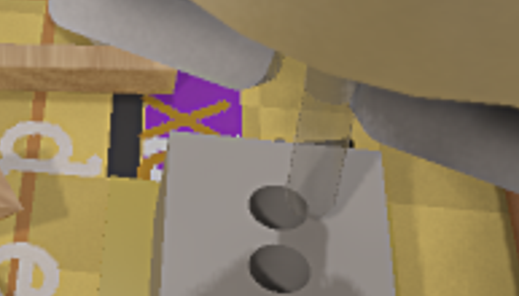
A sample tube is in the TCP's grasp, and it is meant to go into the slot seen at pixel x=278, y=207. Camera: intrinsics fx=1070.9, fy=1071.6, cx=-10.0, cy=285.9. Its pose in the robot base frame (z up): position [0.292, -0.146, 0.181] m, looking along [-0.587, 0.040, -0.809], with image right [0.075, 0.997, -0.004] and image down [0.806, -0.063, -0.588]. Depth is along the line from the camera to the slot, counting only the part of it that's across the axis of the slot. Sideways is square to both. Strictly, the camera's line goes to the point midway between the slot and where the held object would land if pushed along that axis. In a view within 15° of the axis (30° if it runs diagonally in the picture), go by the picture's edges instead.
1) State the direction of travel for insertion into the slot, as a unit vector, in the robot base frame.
[0.00, 0.00, -1.00]

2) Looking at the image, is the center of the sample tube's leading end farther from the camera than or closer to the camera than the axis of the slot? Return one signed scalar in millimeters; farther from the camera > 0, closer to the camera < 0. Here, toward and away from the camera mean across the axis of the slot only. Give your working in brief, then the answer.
Leading end at (309, 201), slot at (278, 207)
Gap along the axis ≈ 5.1 mm
Pushed straight in, it lands at (302, 219)
Its miss has a component of 4.5 px closer to the camera
Scale that way ≈ 4.07 px/mm
Offset = 4.5 / 4.07 = 1.1 mm
Answer: -1.1

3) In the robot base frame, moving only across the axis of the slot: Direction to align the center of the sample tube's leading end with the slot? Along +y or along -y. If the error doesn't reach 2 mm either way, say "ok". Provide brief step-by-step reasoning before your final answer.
Move right ≈ -4.9 mm, along [0.46, 0.89, 0.00]
Move farther from the camera ≈ 1.1 mm, along [-0.89, 0.46, 0.00]
y: -4.9 × 0.89 + 1.1 × 0.46 = -3.9 mm
Answer: -y

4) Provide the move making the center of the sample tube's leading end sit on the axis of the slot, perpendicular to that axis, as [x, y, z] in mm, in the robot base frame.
[-3.2, -3.8, 0.0]

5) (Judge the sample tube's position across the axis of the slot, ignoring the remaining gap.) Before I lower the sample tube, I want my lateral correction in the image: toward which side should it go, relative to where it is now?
The left.

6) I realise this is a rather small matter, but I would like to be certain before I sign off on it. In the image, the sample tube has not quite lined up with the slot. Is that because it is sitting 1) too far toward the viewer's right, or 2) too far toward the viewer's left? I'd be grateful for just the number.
1

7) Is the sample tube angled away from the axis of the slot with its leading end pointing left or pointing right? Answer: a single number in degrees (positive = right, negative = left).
+6

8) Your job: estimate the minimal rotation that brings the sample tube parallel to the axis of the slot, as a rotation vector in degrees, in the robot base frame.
[-5, 3, 0]

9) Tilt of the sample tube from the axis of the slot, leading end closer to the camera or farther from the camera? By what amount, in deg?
0 degrees

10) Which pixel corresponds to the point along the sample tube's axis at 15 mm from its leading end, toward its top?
(321, 140)

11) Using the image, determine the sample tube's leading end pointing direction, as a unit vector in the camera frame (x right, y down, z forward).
[0.10, 0.62, 0.78]

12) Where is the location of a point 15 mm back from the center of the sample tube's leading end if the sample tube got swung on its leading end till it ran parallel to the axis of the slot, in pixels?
(330, 143)

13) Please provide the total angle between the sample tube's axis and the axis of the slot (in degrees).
6
